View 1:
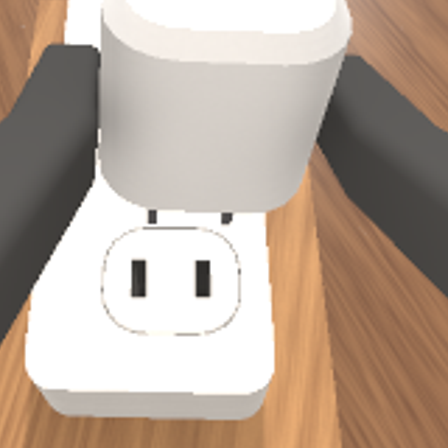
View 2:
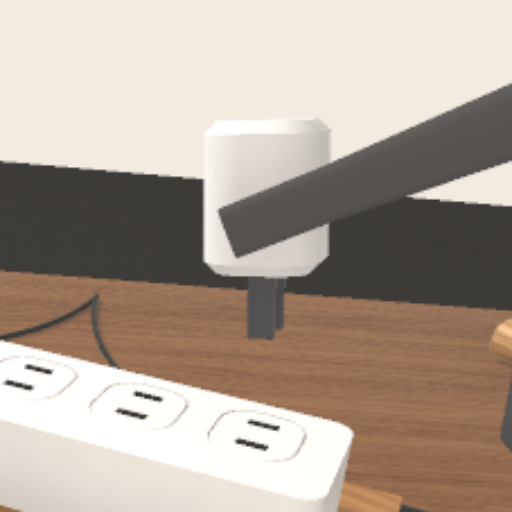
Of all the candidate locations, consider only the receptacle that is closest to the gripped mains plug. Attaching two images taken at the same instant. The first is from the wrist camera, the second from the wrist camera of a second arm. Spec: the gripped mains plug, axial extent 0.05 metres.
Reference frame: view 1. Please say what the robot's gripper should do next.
Swing the gripped mains plug's rear end 7° left and 10° closer to the camera, pivoting on its tip. Turn it 2° clockwise, as seen from its rear end. Shift the gripped mains plug 0.0037 m left and 0.0027 m closer to the camera. Then guide it straight in.
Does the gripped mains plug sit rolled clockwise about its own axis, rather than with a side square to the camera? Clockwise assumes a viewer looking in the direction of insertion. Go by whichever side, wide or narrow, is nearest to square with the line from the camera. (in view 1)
no
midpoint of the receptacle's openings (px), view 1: [170, 278]
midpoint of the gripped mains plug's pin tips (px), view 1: [187, 210]
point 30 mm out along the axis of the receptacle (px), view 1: [166, 211]
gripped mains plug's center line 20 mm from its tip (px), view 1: [200, 133]
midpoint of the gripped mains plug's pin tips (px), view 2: [266, 333]
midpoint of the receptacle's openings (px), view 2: [257, 434]
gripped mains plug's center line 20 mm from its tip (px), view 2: [267, 249]
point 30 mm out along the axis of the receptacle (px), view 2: [278, 319]
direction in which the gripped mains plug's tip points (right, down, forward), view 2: [0.02, 0.97, 0.23]
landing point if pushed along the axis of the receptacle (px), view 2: [250, 426]
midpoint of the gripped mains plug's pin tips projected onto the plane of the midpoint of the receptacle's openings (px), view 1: [188, 265]
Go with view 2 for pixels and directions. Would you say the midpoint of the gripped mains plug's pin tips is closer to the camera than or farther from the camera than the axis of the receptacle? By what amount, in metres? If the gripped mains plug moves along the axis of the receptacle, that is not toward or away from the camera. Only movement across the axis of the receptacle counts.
0.0040 m farther
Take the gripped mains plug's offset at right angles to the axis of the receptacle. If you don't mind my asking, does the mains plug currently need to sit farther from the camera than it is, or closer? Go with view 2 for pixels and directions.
closer
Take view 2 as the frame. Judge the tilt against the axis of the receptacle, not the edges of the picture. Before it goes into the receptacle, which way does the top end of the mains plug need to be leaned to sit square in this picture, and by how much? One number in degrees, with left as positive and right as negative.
-9°
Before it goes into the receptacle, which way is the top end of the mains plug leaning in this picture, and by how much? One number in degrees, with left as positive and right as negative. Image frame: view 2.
9°
